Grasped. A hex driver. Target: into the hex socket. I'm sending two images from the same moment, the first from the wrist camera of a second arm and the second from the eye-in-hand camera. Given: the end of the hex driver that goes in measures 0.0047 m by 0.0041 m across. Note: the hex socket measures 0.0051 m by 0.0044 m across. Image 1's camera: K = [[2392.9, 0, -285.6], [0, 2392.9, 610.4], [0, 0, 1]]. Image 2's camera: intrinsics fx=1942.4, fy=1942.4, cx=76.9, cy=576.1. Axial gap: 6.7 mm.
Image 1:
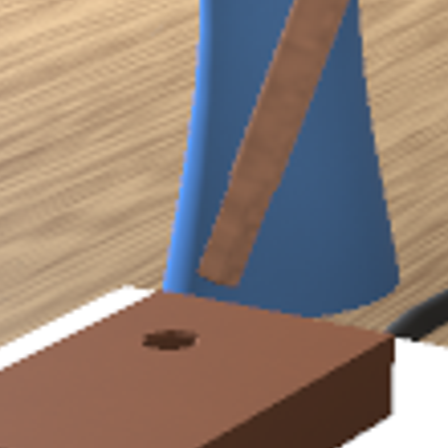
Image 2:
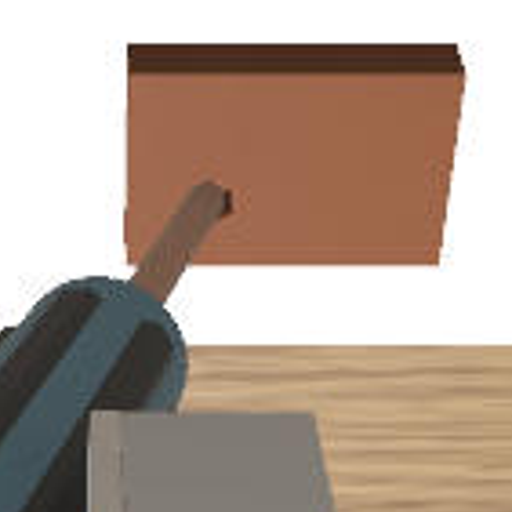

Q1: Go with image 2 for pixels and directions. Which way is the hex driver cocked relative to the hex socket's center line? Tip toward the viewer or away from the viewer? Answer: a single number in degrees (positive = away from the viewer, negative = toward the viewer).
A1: 18
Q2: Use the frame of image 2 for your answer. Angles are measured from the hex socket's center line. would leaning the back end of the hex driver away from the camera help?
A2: yes
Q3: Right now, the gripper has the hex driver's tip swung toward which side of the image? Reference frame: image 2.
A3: Right
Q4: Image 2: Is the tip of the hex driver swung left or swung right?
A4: It's swung right.
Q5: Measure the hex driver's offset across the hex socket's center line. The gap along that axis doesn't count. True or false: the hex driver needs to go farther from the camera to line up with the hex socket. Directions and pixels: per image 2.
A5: True
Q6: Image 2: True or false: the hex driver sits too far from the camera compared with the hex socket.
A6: False
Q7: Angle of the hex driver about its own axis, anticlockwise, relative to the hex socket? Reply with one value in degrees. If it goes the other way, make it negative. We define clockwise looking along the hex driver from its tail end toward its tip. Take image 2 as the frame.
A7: 0
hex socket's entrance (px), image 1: (171, 339)
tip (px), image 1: (217, 278)
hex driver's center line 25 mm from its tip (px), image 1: (310, 30)
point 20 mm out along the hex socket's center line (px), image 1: (166, 142)
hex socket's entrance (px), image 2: (215, 201)
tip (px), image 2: (208, 197)
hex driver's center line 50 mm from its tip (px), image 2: (131, 315)
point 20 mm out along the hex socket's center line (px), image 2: (224, 286)
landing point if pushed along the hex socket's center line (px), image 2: (205, 170)
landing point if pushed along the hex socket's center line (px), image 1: (218, 343)
